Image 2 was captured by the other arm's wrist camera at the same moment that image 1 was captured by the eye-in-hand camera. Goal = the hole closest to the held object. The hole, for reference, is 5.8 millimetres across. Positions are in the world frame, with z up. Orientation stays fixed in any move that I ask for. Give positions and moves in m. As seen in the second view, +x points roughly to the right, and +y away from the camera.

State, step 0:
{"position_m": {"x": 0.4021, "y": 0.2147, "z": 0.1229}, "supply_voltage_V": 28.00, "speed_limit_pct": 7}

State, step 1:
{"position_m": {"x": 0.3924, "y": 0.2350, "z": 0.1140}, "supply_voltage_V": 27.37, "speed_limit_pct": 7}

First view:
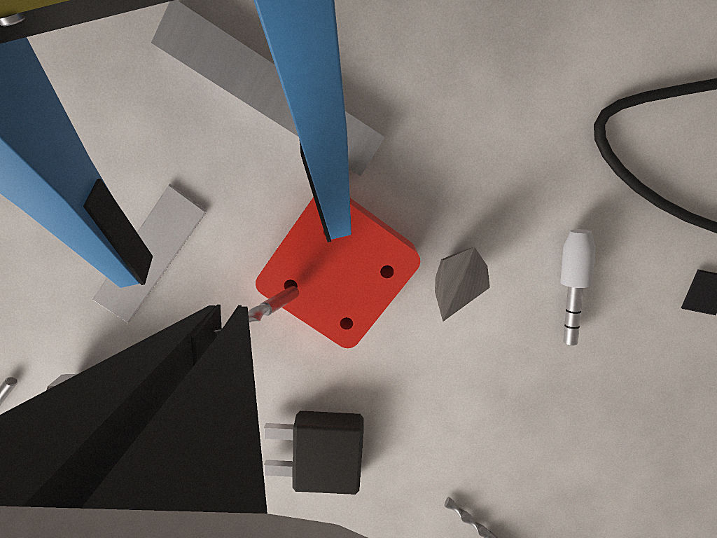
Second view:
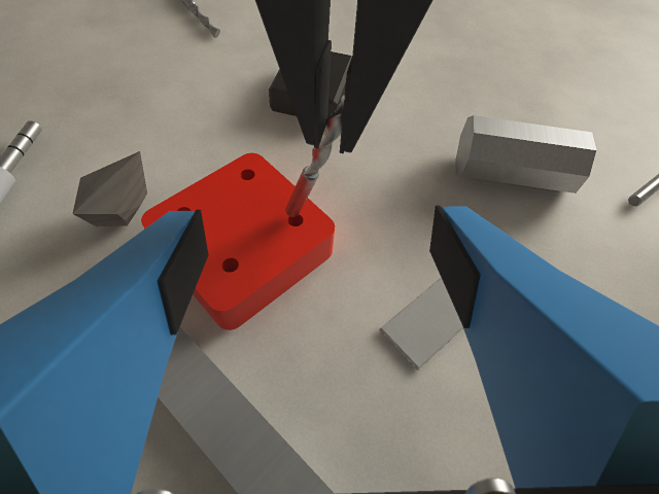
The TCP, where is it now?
{"x": 0.3924, "y": 0.2350, "z": 0.1140}
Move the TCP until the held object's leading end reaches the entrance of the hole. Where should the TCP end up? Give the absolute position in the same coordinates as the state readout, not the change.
{"x": 0.3936, "y": 0.2330, "z": 0.1111}
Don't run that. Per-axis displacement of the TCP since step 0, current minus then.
{"x": -0.0097, "y": 0.0203, "z": -0.0089}
